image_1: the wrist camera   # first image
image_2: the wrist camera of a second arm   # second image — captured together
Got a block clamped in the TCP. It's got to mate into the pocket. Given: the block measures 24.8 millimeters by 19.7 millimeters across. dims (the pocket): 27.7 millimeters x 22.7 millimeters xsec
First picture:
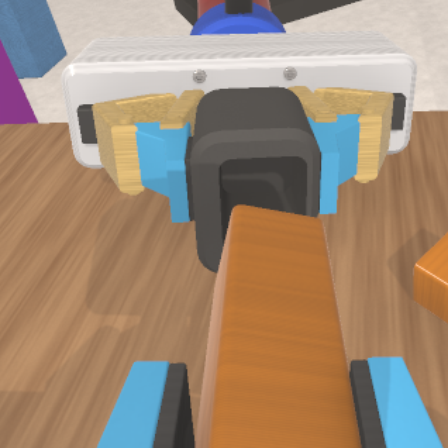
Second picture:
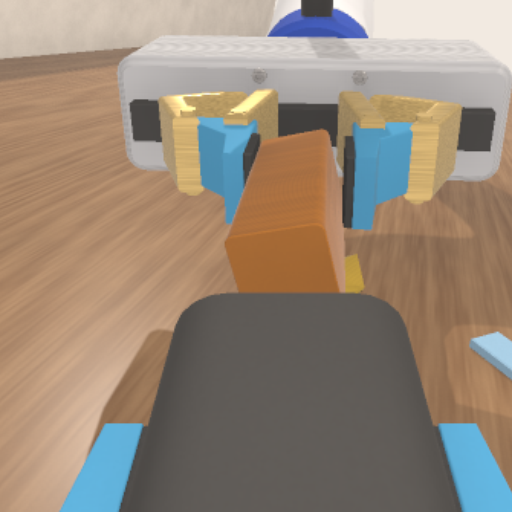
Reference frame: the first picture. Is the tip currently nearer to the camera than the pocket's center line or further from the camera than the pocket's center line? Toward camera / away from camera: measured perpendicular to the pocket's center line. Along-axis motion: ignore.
nearer

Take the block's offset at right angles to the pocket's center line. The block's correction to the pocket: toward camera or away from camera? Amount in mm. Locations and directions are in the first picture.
Away from camera, 1.9 mm.

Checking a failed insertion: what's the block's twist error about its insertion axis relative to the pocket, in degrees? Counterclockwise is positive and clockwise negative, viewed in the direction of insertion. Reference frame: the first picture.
-12.8°

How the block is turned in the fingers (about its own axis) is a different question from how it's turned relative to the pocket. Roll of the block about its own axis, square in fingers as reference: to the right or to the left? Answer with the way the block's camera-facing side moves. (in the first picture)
right

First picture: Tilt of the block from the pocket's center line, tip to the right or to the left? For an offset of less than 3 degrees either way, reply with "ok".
right

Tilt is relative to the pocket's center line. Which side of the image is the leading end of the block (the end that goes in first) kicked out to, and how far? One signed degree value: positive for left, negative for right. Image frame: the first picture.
-4.7°

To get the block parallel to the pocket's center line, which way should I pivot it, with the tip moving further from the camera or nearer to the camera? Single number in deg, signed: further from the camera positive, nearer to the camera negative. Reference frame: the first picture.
2.0

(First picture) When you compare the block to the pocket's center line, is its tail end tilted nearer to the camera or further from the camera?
further
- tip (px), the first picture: x=267, y=256
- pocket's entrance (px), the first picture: x=263, y=204
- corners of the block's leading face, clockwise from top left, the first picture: x=233, y=202, x=326, y=218, x=297, y=304, x=213, y=291
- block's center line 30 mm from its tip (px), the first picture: x=268, y=379
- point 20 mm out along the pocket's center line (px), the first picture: x=270, y=252
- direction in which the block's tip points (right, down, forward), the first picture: [-0.02, -0.42, 0.91]
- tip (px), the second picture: x=286, y=285
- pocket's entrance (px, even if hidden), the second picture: x=279, y=390
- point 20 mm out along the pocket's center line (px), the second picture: x=281, y=305
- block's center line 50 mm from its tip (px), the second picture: x=301, y=178
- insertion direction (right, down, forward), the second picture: [0.00, 0.41, -0.91]
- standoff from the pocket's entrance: 23.7 mm
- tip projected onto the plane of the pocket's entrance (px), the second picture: x=285, y=381
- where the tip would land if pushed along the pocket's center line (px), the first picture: x=260, y=198
